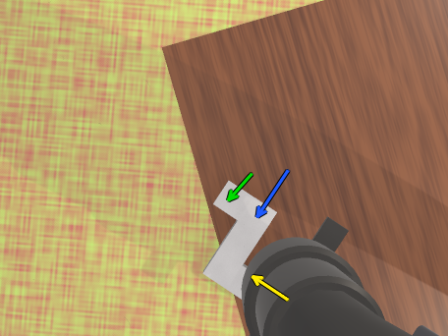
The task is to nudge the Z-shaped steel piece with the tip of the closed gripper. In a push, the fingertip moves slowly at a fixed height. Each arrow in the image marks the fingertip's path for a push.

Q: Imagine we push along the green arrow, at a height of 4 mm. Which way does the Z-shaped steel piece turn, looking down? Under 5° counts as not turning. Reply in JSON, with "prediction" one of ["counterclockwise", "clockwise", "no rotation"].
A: {"prediction": "counterclockwise"}
